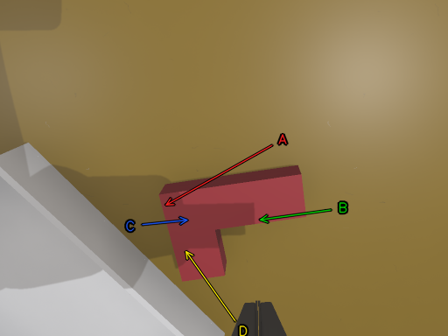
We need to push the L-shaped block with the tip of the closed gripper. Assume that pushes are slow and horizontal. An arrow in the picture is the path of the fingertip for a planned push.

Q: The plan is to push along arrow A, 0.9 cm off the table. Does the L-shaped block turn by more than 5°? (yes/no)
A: yes
